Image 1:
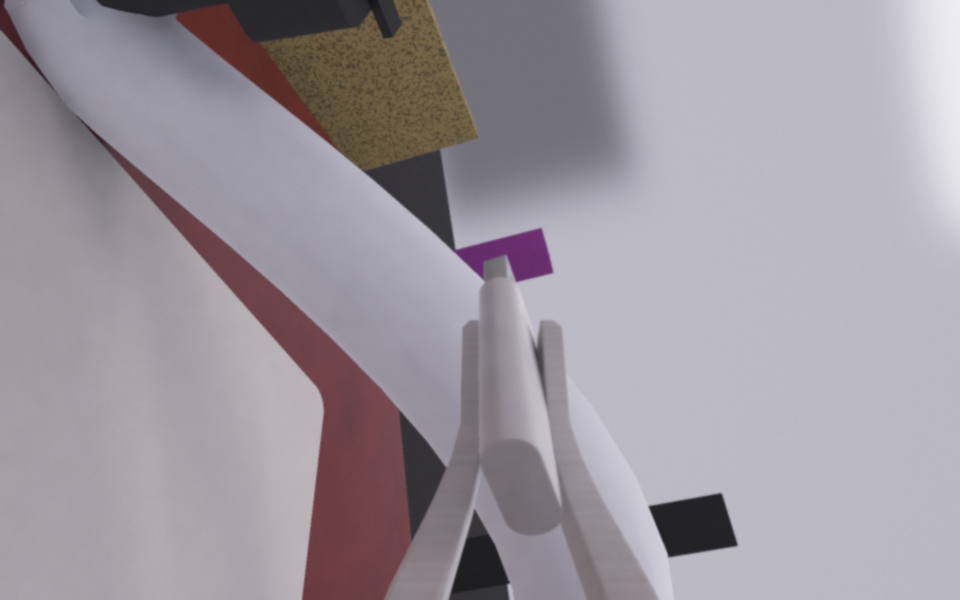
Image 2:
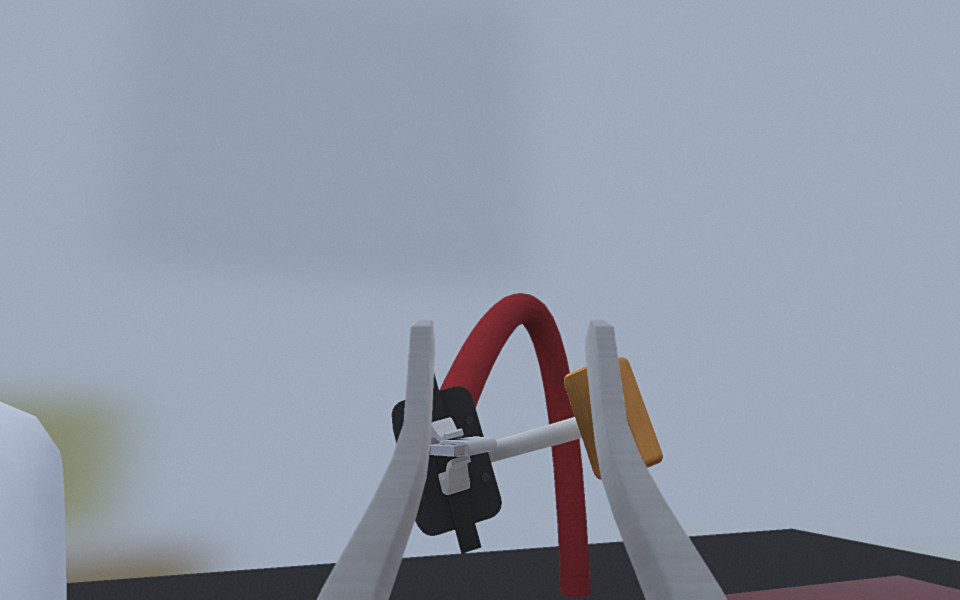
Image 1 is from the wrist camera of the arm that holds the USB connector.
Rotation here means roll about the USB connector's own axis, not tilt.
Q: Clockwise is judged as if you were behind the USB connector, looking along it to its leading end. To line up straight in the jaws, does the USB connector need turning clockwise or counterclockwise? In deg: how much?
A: Clockwise, 19 degrees
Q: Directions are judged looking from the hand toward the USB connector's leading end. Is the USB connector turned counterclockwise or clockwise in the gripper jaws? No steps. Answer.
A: Counterclockwise
